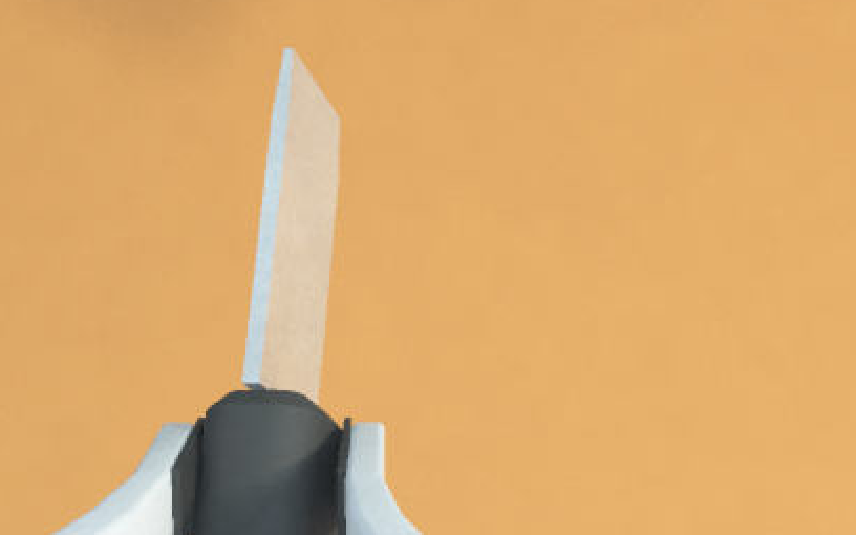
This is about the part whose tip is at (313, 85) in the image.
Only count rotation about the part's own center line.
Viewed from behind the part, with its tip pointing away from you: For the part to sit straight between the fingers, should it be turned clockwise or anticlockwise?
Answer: clockwise
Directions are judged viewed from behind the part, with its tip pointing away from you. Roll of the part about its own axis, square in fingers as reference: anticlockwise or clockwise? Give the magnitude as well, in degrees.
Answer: anticlockwise, 16 degrees
